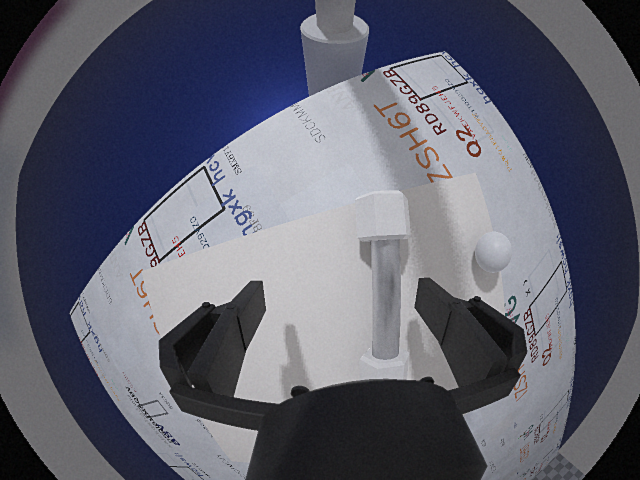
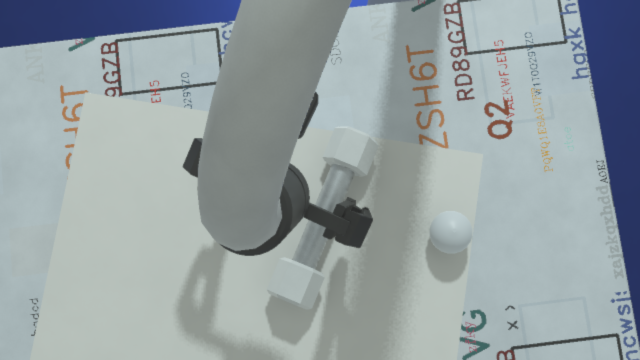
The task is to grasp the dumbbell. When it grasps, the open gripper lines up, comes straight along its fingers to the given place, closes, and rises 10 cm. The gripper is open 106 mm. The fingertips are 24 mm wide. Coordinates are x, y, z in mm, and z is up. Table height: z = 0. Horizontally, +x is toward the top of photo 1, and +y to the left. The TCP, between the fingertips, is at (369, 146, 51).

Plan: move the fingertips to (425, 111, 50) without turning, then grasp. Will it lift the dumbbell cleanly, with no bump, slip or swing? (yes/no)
no

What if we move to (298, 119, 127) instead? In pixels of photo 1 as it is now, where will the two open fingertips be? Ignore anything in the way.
(292, 463) and (487, 430)

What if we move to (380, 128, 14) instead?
(298, 275) and (419, 272)

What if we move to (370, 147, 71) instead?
(255, 301) and (428, 298)

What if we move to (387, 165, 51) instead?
(238, 269) and (392, 269)

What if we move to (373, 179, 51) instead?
(221, 287) and (371, 289)

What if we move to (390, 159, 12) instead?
(262, 262) and (385, 261)

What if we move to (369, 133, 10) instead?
(292, 287) and (412, 284)
